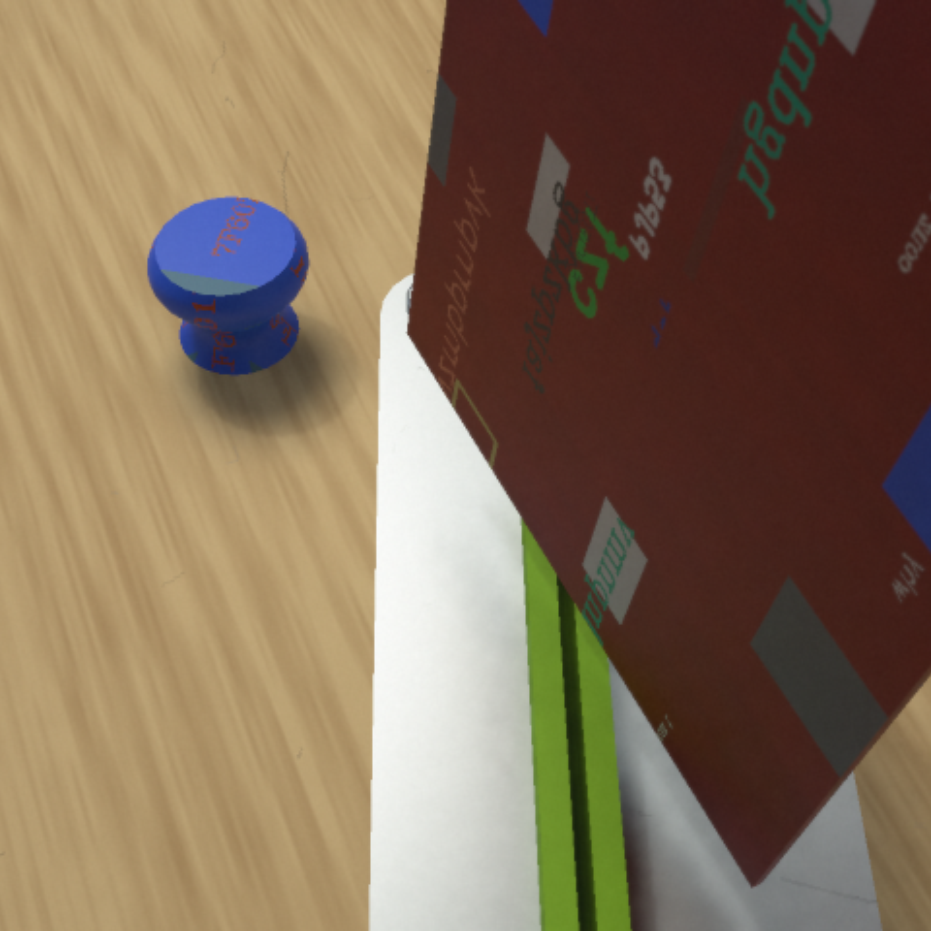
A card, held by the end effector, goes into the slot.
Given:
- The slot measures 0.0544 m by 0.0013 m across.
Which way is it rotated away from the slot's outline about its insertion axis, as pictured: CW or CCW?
CCW
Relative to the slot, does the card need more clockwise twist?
Yes.
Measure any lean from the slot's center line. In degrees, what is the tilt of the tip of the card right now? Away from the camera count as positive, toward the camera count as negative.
+6°
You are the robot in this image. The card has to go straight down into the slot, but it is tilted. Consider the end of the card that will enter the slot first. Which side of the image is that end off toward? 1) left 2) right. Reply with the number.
1
